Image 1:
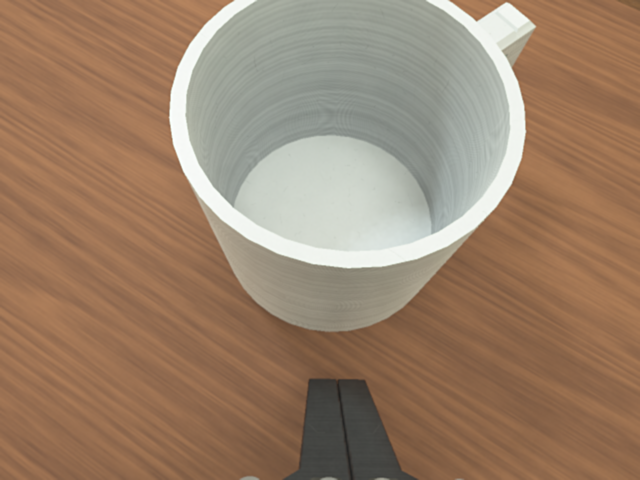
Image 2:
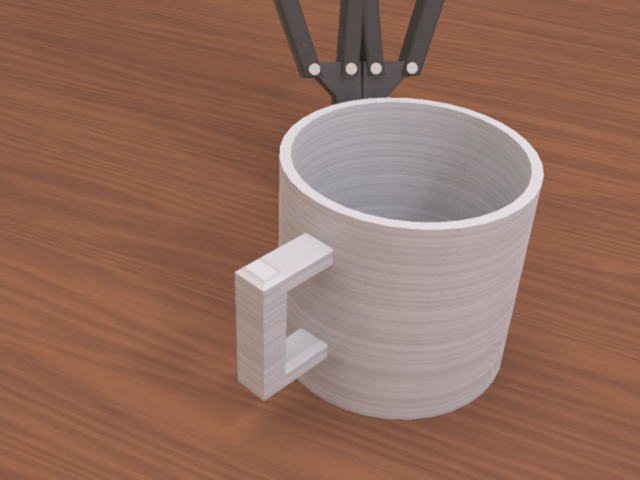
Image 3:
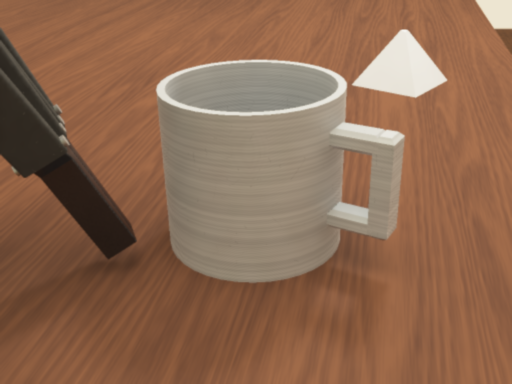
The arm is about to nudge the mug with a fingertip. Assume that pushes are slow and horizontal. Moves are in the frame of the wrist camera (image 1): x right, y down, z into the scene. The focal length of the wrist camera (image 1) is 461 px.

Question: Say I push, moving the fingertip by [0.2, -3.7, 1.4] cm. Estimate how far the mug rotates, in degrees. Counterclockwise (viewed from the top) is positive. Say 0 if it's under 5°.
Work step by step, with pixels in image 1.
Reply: The push goes from [336, 402] to [342, 282].
In image 1, it goes mostly up.
The center of mass is at [350, 177]. Projected to the push's height, it's at [345, 204].
The push's line passes through the center of mass.
Pushing up, through the center of mass, slides it with almost no turn.
Answer: 0

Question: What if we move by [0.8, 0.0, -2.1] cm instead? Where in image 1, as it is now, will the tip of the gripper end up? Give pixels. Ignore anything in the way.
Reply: [370, 429]

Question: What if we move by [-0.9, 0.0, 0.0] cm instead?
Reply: [307, 402]

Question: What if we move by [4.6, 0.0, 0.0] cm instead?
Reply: [479, 402]
